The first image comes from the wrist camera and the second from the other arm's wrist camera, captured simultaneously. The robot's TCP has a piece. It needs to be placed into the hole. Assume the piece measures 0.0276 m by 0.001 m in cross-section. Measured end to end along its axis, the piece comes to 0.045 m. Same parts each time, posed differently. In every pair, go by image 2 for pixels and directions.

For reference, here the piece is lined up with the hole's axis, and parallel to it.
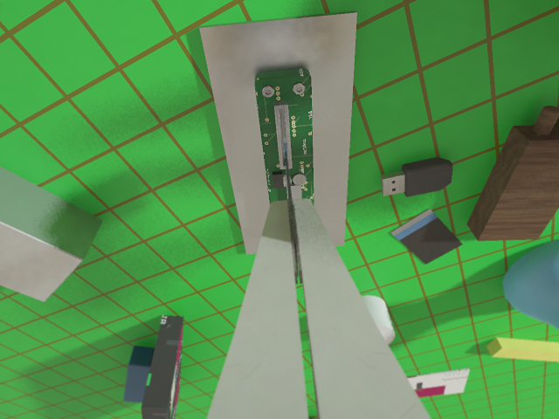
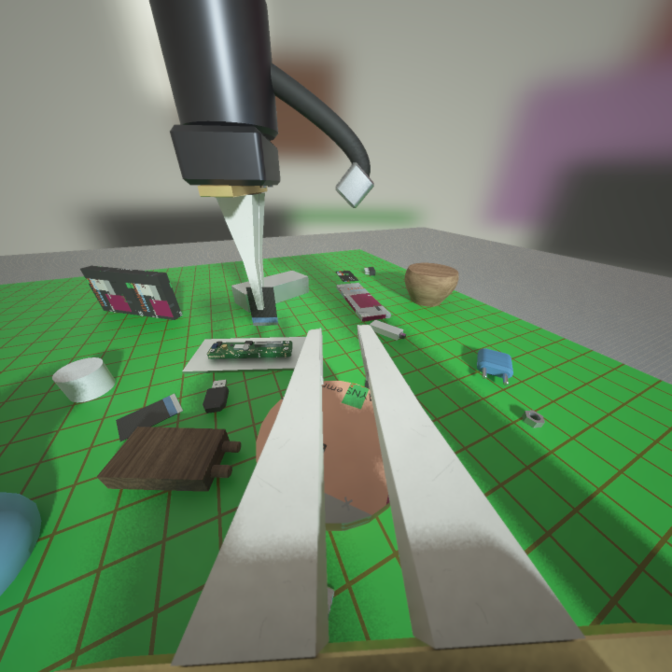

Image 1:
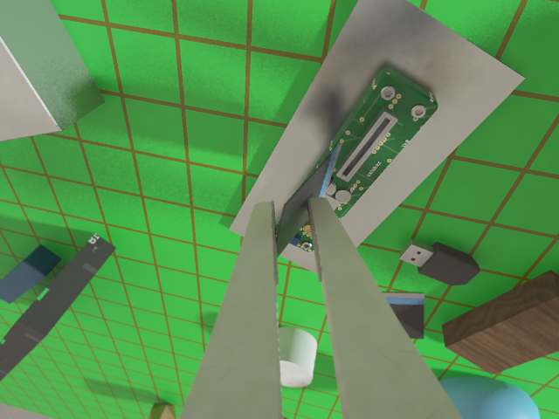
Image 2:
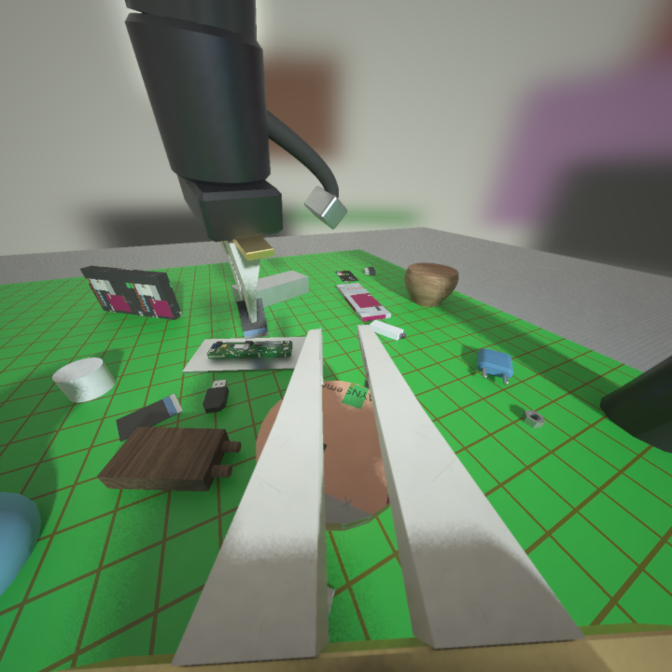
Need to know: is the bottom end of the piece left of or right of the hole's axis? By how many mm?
left, 11.8 mm
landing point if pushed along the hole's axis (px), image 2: (257, 339)
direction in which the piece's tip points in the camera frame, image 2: [0.11, 0.95, 0.30]

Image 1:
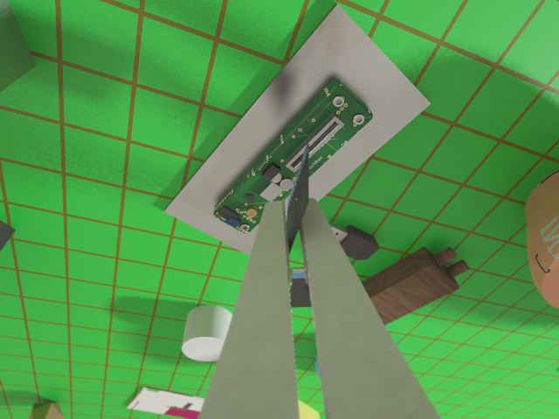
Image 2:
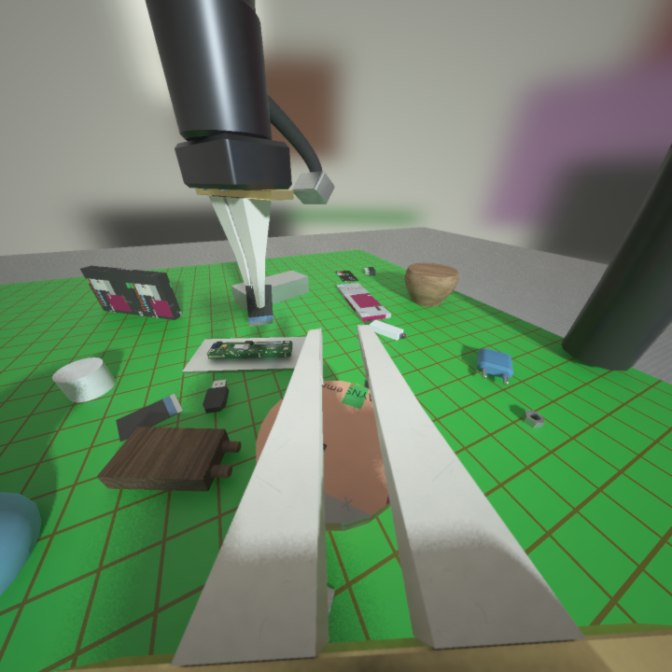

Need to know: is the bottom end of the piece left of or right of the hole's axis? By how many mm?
left, 4.7 mm
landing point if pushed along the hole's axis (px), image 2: (264, 339)
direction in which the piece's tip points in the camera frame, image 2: [-0.04, 0.93, 0.37]

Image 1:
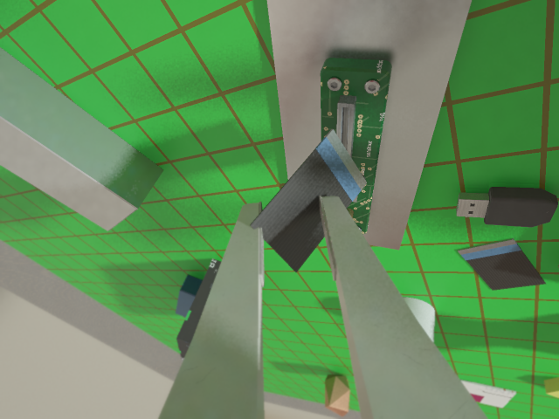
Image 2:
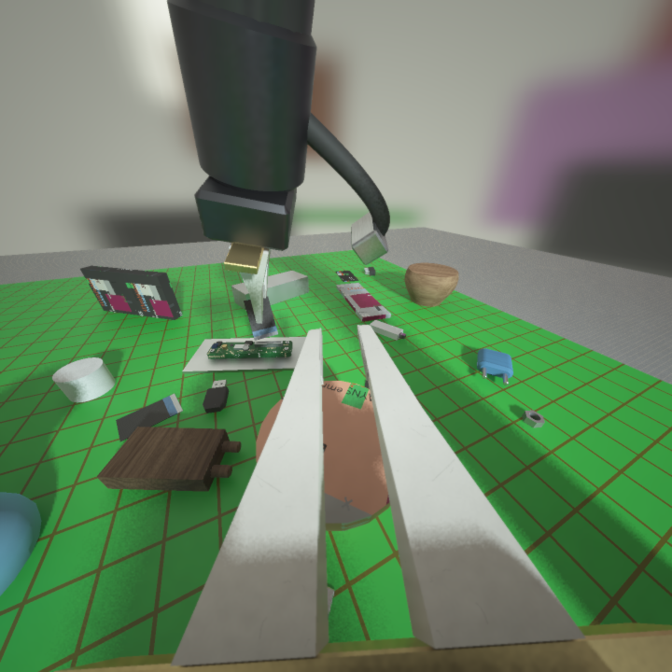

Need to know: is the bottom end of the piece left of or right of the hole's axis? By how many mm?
left, 1.2 mm
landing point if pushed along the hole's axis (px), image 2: (267, 344)
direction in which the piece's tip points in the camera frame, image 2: [0.23, 0.96, 0.14]

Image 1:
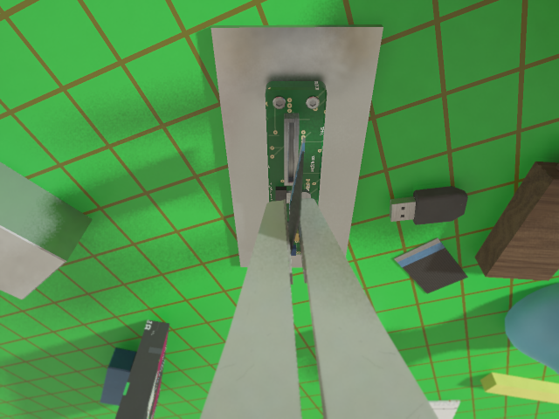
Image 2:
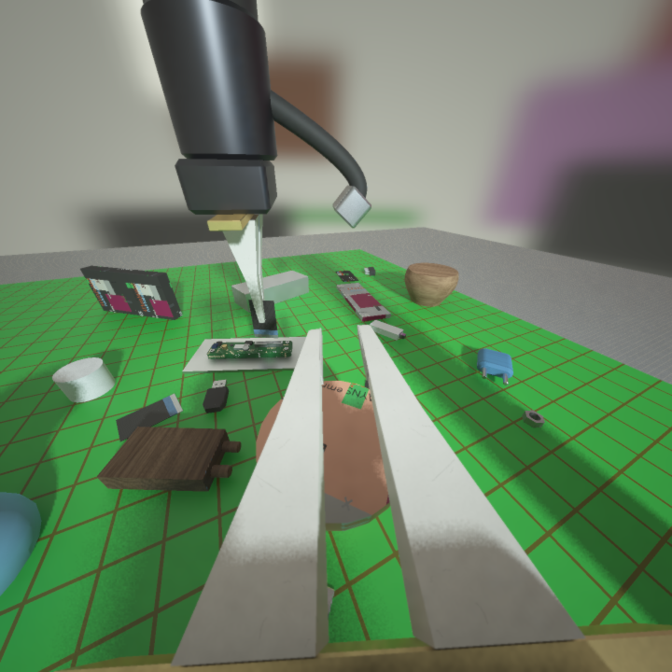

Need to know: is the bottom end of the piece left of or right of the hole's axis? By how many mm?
left, 1.5 mm
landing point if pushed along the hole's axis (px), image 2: (267, 343)
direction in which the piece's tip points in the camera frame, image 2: [-0.01, 0.87, 0.49]

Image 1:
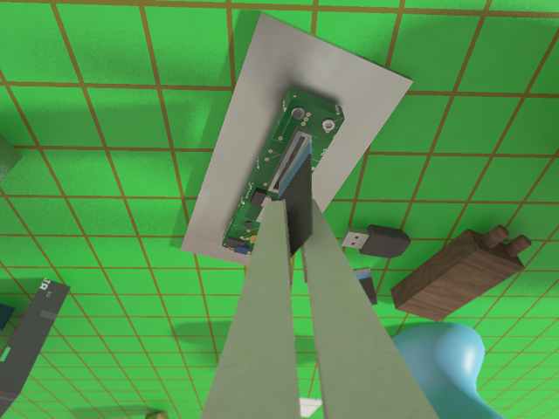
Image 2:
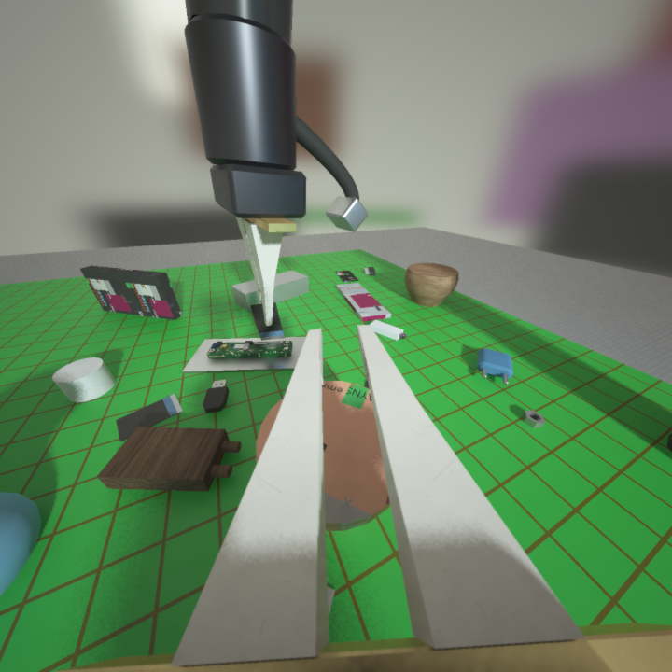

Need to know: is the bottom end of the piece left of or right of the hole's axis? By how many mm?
right, 5.5 mm
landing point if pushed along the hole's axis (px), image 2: (273, 342)
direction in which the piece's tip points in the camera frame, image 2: [0.11, 0.84, 0.53]
